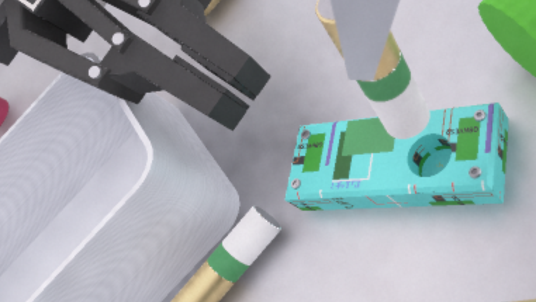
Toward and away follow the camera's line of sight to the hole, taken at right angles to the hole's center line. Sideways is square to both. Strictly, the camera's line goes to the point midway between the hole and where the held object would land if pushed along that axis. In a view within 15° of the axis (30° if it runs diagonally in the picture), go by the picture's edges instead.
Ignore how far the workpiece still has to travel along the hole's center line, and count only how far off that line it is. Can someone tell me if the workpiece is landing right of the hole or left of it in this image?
It's landing right of it.

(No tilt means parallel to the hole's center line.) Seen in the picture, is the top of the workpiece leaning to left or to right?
right

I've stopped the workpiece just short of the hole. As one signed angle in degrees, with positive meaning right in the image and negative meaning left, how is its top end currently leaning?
9°

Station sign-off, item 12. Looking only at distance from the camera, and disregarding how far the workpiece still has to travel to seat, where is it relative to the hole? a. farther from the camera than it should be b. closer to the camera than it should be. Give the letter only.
b
